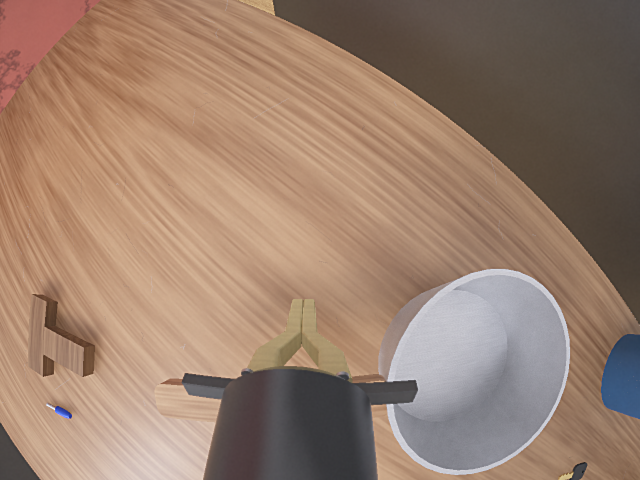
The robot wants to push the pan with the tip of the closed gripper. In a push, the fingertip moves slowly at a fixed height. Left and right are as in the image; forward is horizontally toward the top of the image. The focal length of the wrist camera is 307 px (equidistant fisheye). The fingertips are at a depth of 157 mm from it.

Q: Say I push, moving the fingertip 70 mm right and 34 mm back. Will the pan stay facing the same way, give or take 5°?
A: Yes
